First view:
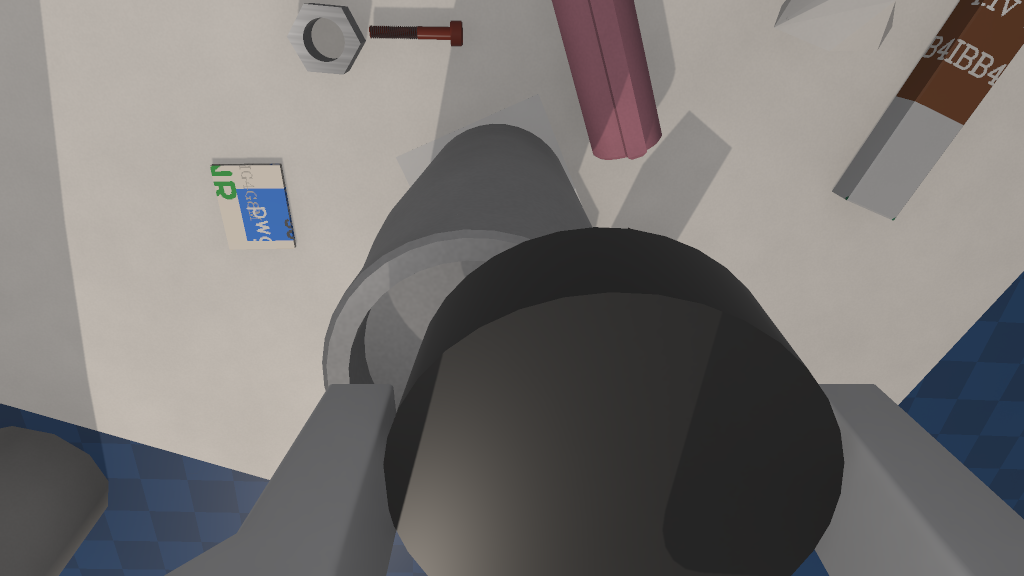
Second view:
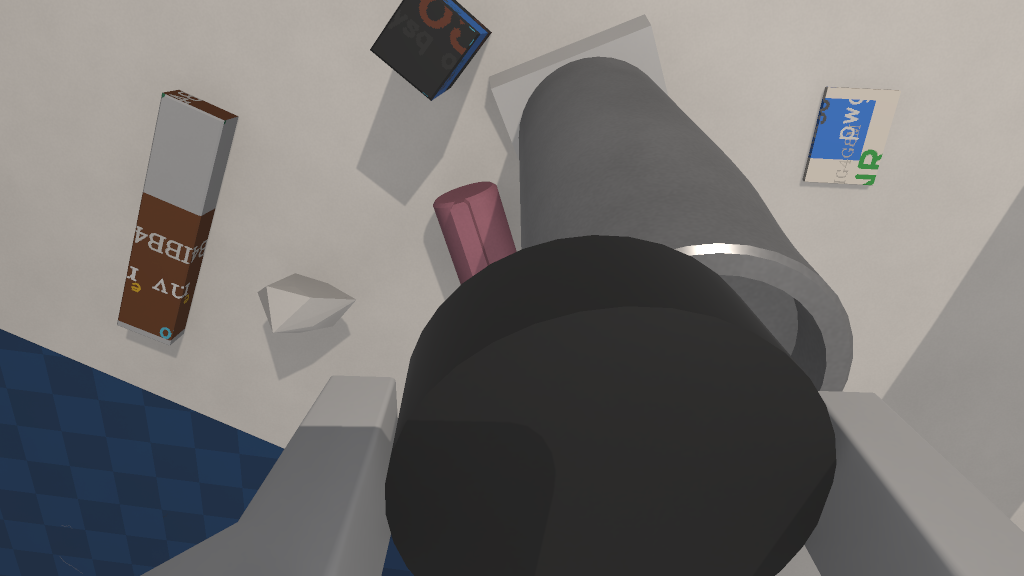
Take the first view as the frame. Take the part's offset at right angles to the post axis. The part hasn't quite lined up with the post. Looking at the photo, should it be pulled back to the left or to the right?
It should be pulled back to the left.

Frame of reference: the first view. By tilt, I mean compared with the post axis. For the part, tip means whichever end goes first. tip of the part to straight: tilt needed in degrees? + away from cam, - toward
+4°

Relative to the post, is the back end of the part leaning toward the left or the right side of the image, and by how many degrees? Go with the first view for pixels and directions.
Toward the left side, 3 degrees
